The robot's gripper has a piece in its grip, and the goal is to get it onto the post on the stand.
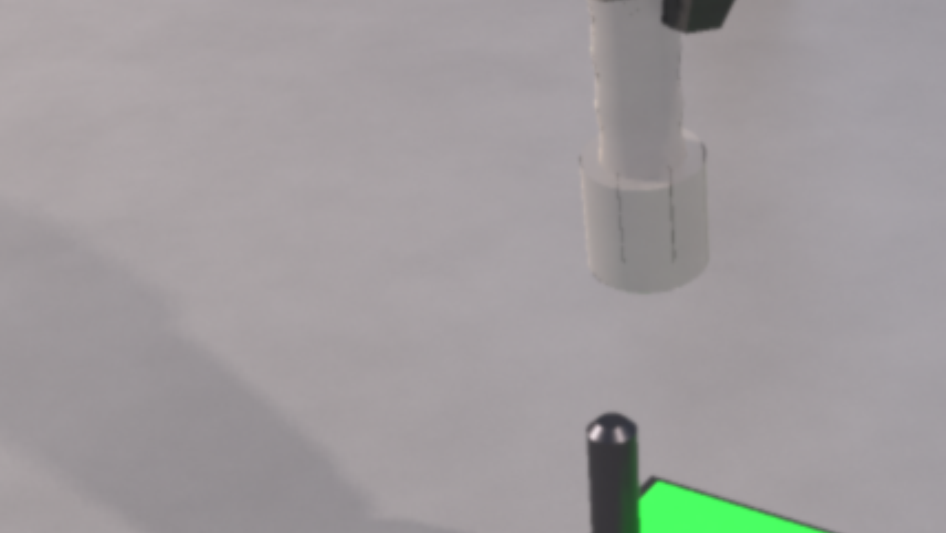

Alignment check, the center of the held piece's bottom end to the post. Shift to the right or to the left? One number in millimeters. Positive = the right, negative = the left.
-6.3

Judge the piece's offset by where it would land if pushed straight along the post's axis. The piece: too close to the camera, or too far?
Too far

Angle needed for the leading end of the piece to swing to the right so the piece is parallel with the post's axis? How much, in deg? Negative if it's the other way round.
-2

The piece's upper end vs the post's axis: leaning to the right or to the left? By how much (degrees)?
2° left

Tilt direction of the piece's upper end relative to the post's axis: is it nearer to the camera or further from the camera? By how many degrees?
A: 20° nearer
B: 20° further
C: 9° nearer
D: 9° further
C

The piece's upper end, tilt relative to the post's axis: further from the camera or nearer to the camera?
nearer

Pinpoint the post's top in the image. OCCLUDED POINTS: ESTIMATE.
x=611, y=420

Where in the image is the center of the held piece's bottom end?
x=648, y=258

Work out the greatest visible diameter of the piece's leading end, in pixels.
121

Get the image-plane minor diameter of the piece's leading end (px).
70

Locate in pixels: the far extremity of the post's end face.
x=611, y=412

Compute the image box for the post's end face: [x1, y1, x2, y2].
[596, 412, 627, 429]

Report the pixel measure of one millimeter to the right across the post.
6.8

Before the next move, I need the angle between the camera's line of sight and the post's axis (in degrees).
58

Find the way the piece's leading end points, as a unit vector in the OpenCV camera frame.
[0.08, 0.76, 0.65]

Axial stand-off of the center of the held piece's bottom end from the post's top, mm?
14.7 mm

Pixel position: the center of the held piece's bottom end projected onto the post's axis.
x=608, y=332

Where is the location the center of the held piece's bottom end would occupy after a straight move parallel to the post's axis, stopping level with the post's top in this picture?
x=650, y=342
